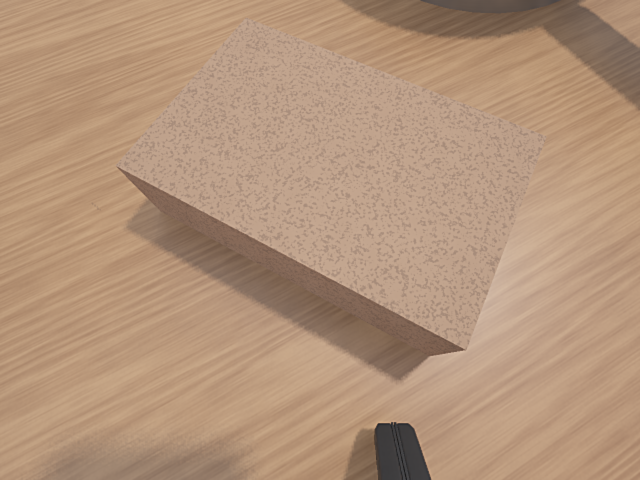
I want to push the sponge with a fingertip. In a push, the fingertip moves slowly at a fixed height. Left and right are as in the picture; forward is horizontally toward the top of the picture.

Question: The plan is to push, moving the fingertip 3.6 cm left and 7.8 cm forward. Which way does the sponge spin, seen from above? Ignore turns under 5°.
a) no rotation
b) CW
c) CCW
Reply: b

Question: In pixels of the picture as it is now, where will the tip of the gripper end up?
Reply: (269, 167)

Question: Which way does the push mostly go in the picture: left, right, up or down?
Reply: up

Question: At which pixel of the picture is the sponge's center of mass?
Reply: (332, 177)

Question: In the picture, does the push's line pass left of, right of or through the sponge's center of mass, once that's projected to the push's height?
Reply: Left of it

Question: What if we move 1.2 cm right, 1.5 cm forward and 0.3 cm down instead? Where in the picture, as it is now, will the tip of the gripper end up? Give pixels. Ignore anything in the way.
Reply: (430, 365)
